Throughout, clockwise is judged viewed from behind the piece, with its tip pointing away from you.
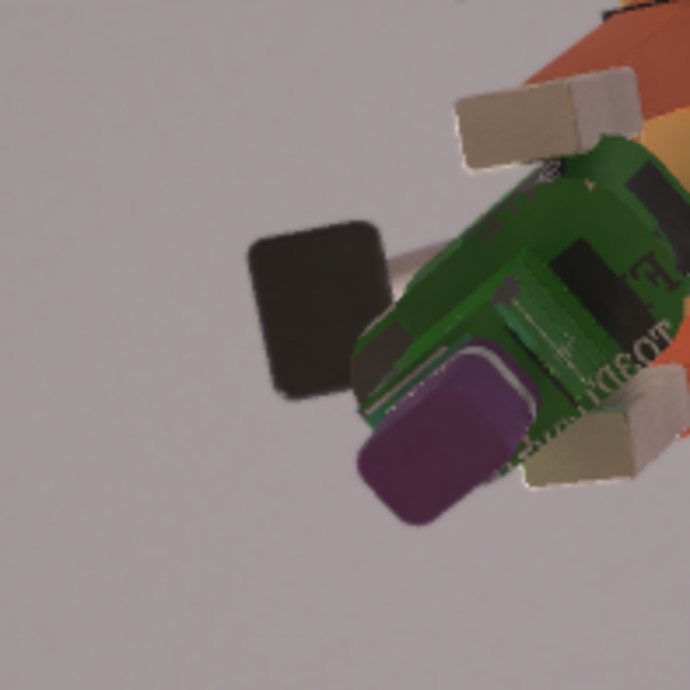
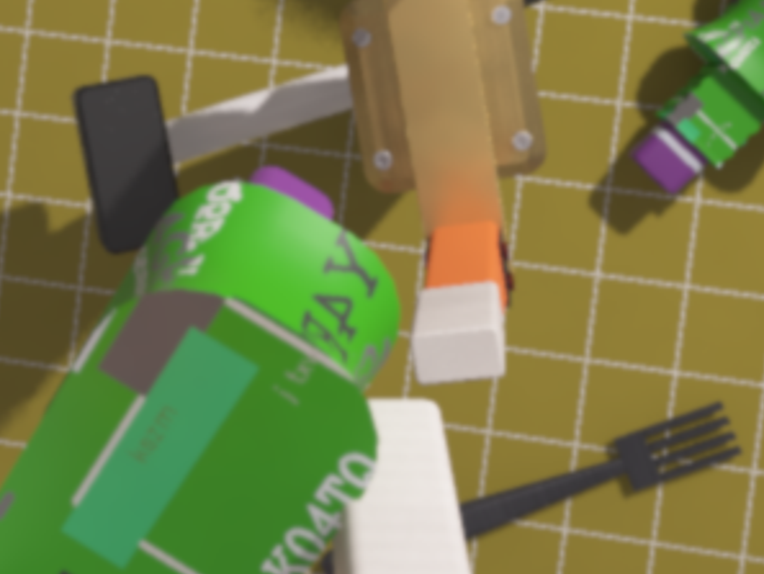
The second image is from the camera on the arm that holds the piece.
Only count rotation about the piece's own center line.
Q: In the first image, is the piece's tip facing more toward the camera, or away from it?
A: Toward
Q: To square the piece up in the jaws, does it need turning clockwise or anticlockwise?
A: Anticlockwise
